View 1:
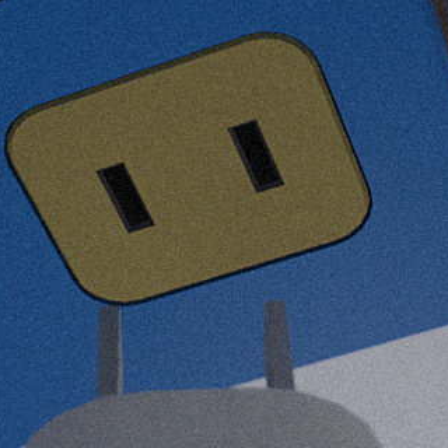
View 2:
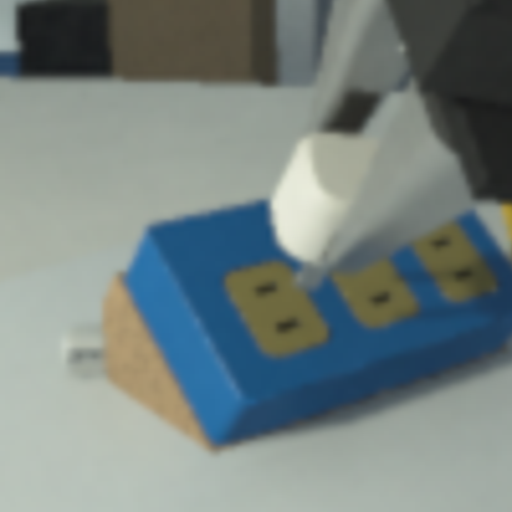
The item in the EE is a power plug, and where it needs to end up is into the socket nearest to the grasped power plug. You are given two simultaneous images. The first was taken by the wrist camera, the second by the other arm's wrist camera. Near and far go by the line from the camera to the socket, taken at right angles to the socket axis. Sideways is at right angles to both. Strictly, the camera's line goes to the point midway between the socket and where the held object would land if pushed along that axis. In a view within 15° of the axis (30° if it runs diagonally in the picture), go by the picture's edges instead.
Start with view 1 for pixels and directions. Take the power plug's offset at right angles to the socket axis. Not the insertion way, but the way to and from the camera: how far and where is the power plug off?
1.0 mm too far from the camera
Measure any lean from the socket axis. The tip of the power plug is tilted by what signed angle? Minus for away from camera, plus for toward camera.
+4°
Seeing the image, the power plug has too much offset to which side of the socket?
The right
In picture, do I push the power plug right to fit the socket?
No
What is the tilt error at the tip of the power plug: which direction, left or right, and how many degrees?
Left, 3°
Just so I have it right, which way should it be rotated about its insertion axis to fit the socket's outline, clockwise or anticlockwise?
Anticlockwise
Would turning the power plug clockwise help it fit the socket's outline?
No.
